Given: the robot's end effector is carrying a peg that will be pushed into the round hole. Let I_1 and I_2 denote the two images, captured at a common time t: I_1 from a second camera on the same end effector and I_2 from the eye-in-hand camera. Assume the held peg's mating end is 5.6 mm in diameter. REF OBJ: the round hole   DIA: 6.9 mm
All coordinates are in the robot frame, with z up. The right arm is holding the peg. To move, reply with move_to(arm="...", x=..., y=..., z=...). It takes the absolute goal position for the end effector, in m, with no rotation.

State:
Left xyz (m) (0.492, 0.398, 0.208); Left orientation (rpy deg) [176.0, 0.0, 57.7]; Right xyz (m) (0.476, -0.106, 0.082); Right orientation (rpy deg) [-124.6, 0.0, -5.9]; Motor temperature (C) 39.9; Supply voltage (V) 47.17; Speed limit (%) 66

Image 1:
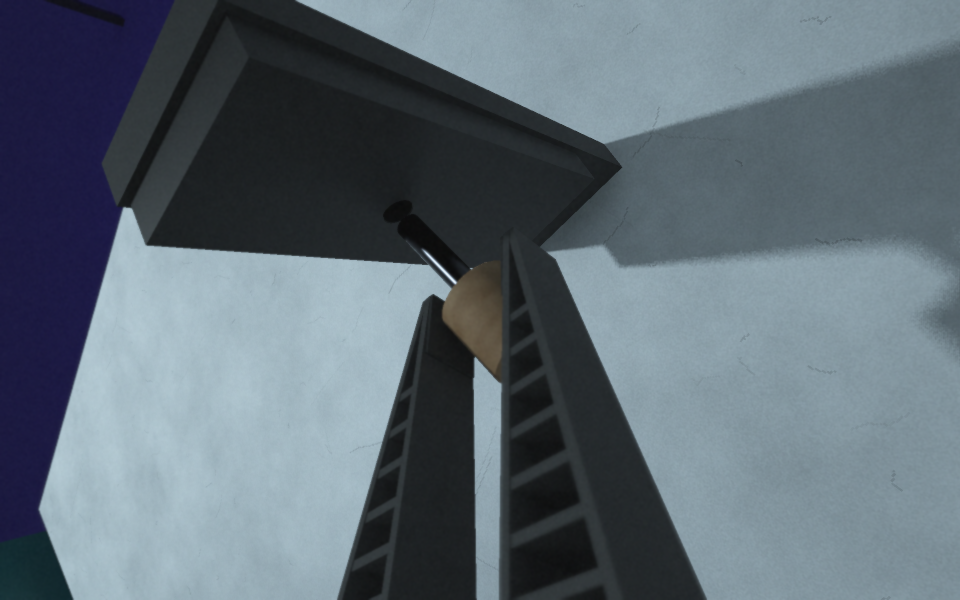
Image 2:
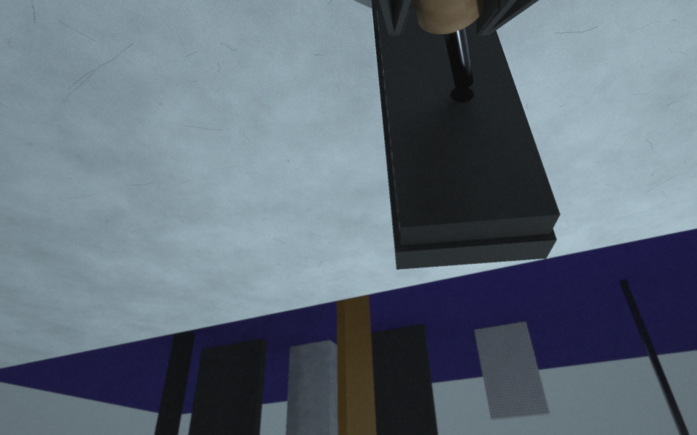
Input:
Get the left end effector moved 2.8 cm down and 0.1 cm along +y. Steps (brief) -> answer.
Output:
Now at (0.492, 0.398, 0.208)
Move by (0.000, 0.001, -0.028)
x: 0.492 + 0.000 = 0.492
y: 0.398 + 0.001 = 0.399
z: 0.208 - 0.028 = 0.180
=> move_to(arm="left", x=0.492, y=0.399, z=0.180)
